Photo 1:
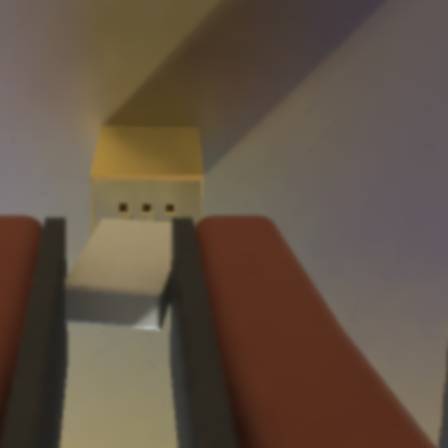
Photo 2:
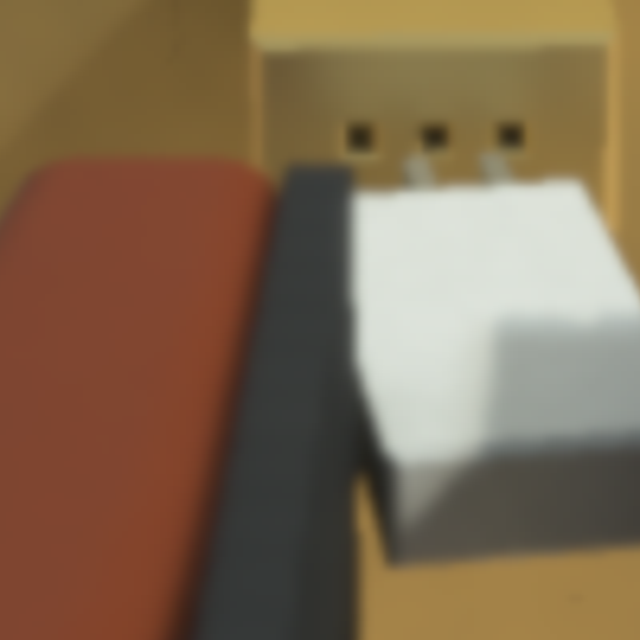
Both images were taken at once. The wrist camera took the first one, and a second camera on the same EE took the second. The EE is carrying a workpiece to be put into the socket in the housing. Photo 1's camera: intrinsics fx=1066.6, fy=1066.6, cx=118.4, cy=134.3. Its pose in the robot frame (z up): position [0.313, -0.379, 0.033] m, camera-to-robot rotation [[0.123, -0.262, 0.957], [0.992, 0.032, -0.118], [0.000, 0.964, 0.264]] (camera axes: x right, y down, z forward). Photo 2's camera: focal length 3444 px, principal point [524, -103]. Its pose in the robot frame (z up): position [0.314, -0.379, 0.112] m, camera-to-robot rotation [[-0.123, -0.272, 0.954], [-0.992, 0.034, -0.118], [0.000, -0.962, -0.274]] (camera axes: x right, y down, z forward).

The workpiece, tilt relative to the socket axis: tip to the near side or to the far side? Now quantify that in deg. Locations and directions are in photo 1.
1° to the far side
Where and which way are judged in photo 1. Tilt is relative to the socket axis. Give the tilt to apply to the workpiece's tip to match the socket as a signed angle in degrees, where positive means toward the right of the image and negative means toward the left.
-8°
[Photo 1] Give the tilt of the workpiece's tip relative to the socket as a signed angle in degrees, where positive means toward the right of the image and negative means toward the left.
+8°
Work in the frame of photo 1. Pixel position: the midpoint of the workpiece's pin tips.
[153, 217]
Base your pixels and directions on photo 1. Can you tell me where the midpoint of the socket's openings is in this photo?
[146, 208]
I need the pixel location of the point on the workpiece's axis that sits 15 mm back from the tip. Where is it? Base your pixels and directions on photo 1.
[129, 267]
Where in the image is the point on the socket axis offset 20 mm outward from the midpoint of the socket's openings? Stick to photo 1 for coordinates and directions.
[143, 280]
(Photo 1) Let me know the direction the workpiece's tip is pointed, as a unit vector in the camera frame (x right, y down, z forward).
[0.18, -0.24, 0.95]
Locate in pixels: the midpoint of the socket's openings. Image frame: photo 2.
[435, 139]
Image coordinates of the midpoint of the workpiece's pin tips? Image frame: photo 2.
[414, 168]
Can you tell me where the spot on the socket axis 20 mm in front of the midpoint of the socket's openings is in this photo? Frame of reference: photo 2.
[446, 379]
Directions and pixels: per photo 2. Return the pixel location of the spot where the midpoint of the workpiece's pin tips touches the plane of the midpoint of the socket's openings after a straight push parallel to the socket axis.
[413, 140]
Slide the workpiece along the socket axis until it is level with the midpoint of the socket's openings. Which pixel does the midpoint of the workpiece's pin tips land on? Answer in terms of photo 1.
[153, 208]
